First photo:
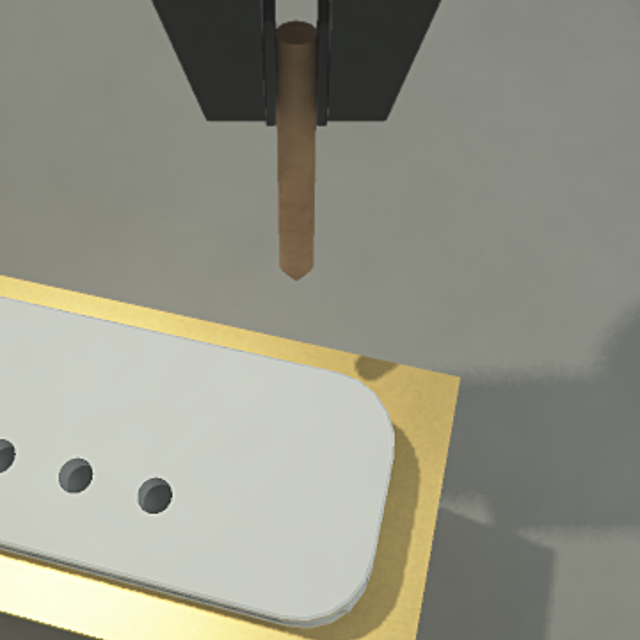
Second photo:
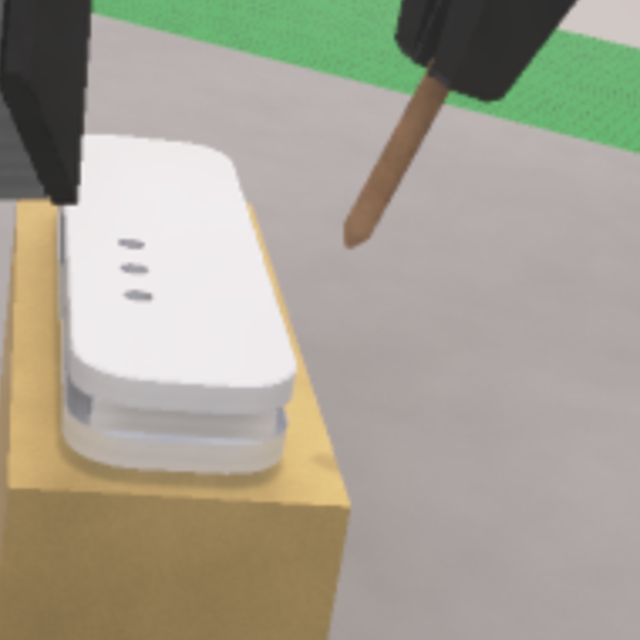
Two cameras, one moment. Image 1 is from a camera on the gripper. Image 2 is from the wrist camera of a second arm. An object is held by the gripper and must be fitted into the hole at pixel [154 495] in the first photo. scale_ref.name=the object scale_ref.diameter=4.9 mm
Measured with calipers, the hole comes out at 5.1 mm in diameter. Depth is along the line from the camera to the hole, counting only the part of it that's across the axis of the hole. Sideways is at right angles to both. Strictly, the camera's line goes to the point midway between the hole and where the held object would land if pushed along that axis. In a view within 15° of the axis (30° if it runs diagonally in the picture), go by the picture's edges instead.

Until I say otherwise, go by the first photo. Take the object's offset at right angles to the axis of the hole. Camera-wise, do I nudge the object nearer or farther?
nearer

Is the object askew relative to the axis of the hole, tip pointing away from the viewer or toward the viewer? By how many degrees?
Toward, 17°

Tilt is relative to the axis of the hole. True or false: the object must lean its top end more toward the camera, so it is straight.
True

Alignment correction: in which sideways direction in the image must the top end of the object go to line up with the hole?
Left

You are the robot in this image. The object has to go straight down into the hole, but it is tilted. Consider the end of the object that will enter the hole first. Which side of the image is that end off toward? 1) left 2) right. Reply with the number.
1

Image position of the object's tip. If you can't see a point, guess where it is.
[296, 277]

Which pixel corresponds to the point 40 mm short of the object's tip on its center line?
[296, 44]

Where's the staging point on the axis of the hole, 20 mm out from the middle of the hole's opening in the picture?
[127, 465]

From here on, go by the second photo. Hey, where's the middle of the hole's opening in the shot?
[138, 295]

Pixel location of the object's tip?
[347, 247]

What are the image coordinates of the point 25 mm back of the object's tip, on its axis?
[421, 110]

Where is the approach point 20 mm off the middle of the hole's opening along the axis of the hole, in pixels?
[151, 183]

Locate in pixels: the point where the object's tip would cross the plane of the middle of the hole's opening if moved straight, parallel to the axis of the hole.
[331, 344]

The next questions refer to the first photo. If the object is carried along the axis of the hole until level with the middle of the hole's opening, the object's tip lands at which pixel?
[301, 319]
